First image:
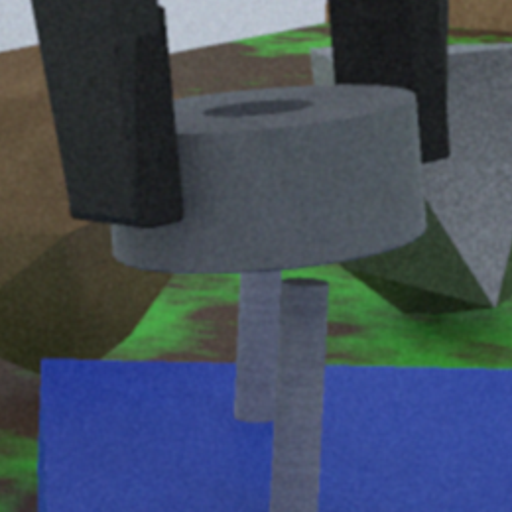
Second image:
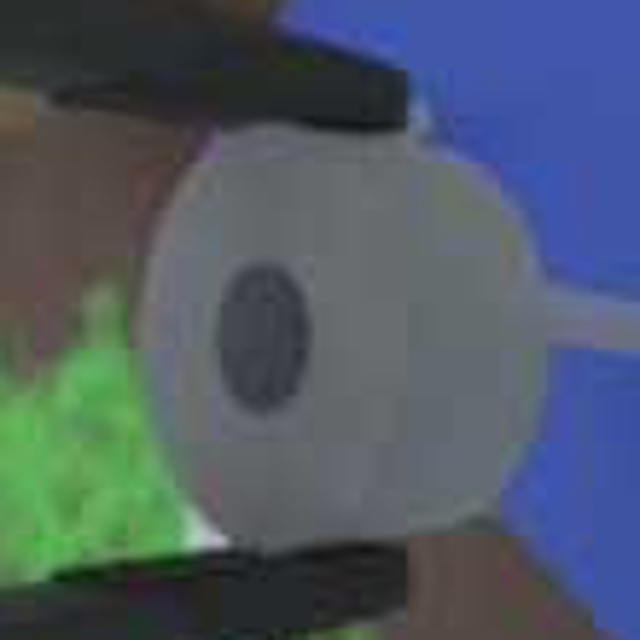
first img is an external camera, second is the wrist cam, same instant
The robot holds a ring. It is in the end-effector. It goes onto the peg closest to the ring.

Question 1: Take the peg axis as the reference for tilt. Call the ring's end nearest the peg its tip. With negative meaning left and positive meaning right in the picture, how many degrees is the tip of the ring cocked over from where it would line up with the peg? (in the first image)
8°

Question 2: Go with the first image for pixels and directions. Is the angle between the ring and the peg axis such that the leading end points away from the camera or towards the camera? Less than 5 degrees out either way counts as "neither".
neither

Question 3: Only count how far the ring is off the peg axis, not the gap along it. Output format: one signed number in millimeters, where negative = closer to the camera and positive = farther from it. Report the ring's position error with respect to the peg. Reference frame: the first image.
-3

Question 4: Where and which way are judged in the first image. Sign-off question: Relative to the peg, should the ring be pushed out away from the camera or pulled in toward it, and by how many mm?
Out away from the camera, 3 mm
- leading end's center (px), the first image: (269, 240)
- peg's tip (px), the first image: (304, 281)
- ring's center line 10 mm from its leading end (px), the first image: (263, 166)
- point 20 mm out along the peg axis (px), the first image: (312, 133)
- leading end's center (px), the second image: (411, 339)
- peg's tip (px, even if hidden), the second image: (462, 294)
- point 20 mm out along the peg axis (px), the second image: (316, 265)
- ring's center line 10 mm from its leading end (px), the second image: (331, 338)
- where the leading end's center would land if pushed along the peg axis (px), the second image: (450, 344)
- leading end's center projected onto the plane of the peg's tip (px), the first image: (267, 284)
